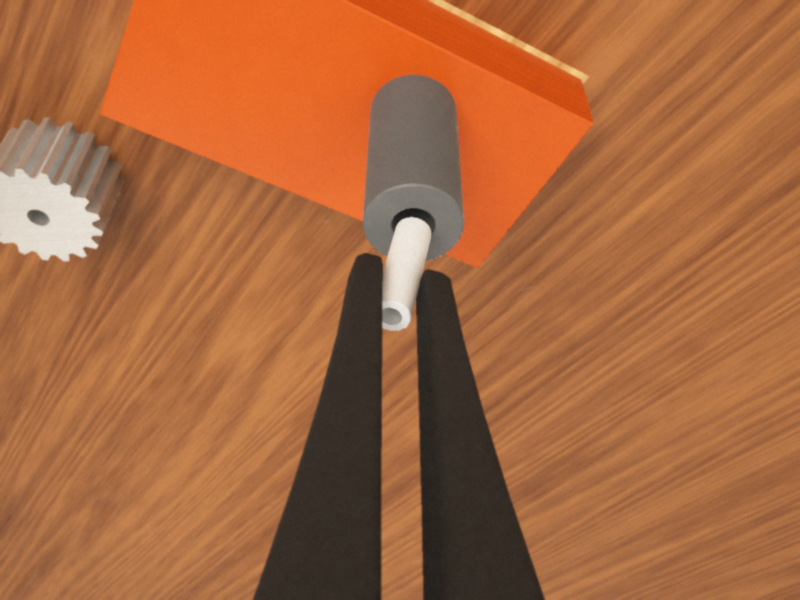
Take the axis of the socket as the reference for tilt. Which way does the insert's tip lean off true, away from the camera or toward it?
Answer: Away

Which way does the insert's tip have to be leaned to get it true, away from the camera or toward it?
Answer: Toward

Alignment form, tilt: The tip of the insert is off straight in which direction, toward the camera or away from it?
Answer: The tip is off straight by 4° away from the camera.

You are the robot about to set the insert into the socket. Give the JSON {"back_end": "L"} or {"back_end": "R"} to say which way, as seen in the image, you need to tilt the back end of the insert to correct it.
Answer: {"back_end": "R"}
